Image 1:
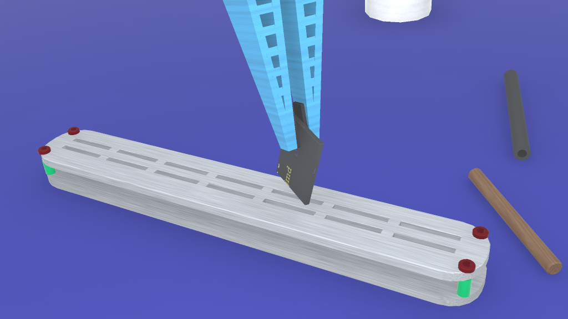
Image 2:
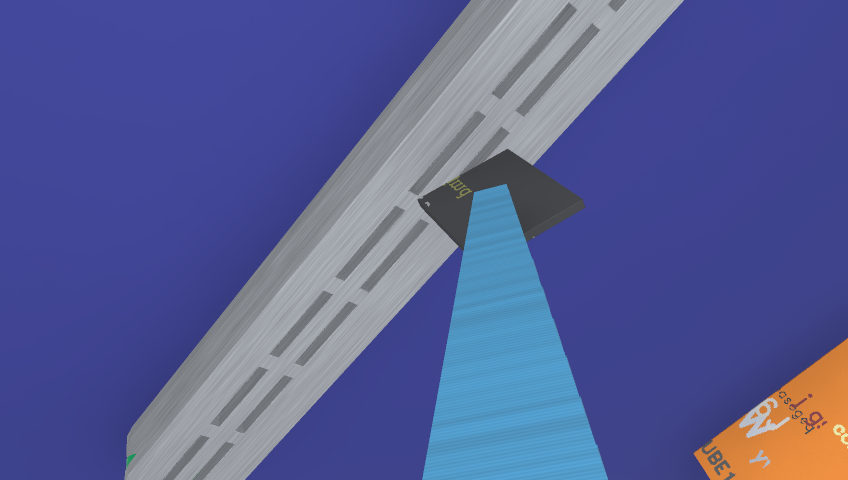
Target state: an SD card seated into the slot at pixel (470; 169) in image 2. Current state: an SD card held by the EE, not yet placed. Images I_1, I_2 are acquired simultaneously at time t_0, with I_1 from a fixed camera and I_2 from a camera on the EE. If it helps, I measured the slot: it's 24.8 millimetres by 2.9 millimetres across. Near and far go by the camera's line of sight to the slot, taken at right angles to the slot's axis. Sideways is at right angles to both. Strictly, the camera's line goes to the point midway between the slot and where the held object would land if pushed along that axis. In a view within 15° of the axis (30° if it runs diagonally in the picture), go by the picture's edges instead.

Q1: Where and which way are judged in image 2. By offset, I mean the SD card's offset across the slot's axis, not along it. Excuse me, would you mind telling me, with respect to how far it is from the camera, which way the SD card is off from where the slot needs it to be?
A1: Too near the camera
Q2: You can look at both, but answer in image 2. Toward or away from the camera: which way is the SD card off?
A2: Toward the camera
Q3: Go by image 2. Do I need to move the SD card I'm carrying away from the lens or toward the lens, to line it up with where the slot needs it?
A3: I need to move it away from the lens.
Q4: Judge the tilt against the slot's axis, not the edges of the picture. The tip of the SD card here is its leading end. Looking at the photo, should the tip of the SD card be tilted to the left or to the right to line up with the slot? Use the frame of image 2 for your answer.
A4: To the right.
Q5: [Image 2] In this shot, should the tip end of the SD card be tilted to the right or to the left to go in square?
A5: It should be tilted to the right.
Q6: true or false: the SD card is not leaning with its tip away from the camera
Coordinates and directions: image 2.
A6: false
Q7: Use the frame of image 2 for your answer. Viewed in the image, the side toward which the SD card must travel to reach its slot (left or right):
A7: Right
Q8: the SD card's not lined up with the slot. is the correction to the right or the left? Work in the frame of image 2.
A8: to the right
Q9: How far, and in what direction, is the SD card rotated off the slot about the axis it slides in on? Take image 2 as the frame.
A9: 31 degrees clockwise
